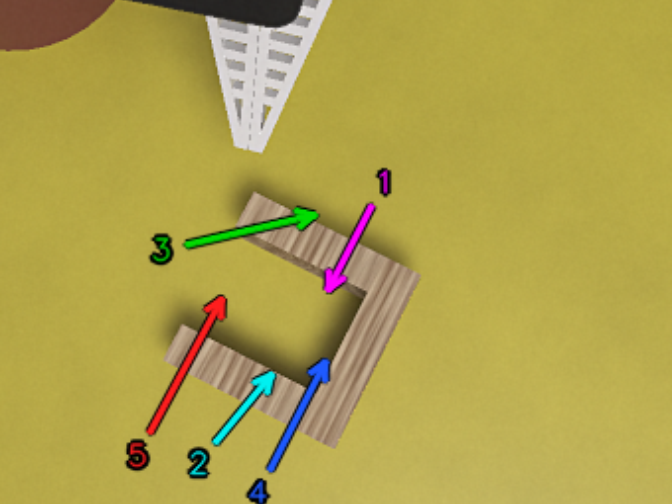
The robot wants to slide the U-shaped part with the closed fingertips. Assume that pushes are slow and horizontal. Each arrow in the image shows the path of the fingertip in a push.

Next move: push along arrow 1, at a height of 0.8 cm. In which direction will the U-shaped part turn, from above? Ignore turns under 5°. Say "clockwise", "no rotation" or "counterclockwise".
no rotation

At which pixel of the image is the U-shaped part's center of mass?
(309, 328)

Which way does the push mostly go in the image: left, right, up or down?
down
